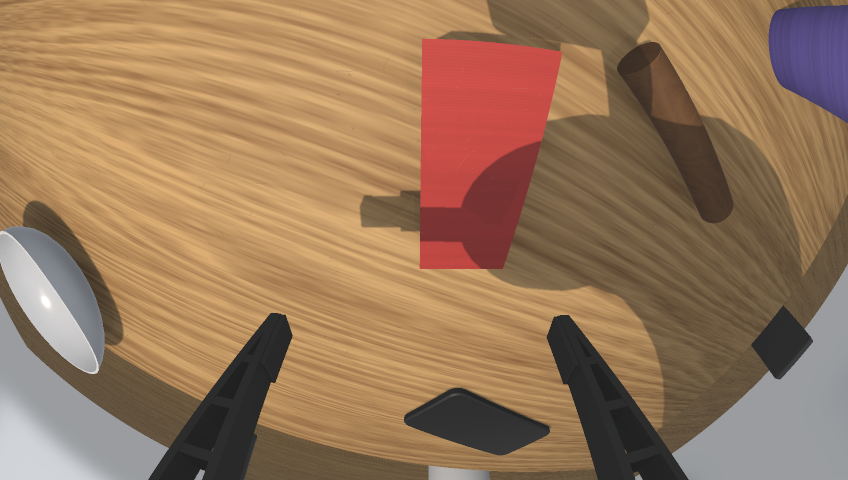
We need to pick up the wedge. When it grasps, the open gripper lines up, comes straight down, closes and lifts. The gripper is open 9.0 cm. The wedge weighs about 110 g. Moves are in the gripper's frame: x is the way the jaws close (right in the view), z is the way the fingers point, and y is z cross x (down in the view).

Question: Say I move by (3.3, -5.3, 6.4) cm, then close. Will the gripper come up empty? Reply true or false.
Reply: false
